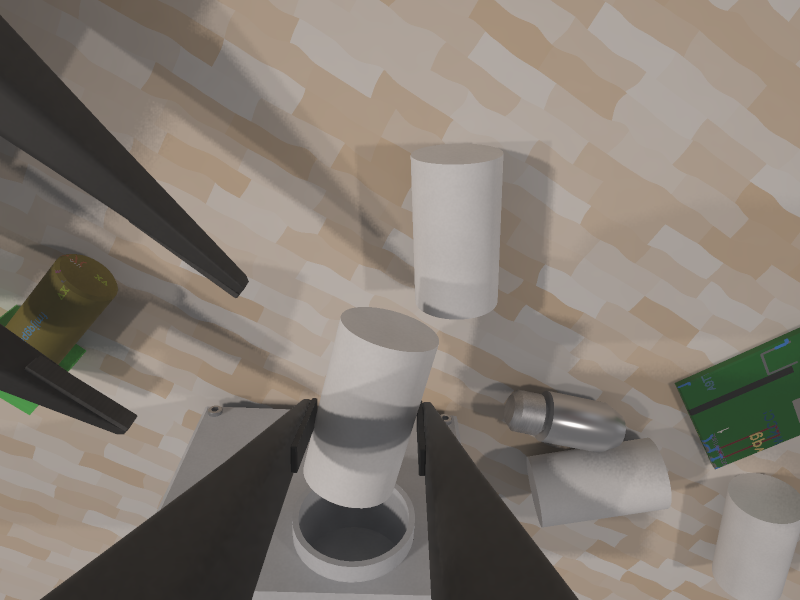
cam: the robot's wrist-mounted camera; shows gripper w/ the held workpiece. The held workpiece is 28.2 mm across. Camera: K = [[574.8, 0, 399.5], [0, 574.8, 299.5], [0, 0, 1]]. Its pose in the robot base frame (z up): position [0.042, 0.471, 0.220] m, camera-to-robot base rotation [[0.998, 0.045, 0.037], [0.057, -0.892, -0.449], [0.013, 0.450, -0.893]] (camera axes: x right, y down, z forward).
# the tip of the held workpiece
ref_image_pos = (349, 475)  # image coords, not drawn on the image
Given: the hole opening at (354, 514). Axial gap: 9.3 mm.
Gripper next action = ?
Tilt the held workpiece's tail end 12° left and 7° toward the camera, pivoting on its tip. Shift the held workpiece 1.8 mm right and 6.4 mm toward the camera. Then push it straight in.

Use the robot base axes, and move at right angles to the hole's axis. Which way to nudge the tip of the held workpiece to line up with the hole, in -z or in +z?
+z

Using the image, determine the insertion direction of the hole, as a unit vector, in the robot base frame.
[0.00, -1.00, 0.00]

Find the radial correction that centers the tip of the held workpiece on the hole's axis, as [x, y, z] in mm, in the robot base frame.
[2.1, 0.0, 6.3]

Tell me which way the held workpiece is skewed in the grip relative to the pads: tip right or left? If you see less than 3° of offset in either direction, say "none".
Left

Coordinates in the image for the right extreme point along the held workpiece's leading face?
(393, 483)

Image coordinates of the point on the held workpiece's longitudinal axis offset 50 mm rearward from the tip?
(390, 328)

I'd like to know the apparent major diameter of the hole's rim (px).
110 px

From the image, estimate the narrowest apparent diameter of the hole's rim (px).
86 px

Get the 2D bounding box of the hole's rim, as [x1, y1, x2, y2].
[298, 474, 408, 561]

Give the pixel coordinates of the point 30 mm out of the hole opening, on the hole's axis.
(356, 436)

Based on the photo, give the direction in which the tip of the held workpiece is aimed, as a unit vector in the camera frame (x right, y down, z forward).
[-0.26, 0.91, 0.32]

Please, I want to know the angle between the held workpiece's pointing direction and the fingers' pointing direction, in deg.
82°

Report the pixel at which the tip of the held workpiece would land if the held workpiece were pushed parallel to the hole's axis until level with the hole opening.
(348, 498)

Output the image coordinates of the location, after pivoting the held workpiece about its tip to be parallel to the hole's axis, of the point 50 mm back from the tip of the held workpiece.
(352, 334)
